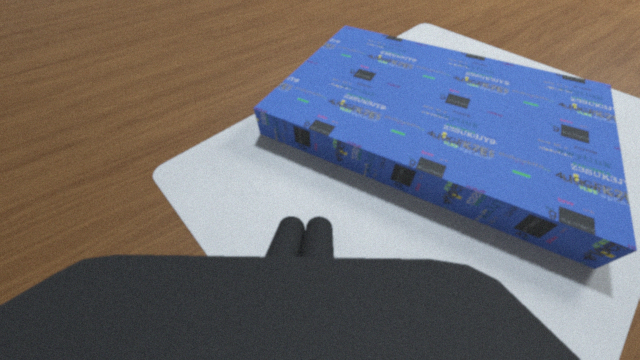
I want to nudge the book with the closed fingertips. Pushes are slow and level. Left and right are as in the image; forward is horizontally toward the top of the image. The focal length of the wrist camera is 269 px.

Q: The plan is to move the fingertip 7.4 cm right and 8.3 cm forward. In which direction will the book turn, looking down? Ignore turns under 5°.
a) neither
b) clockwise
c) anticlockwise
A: a
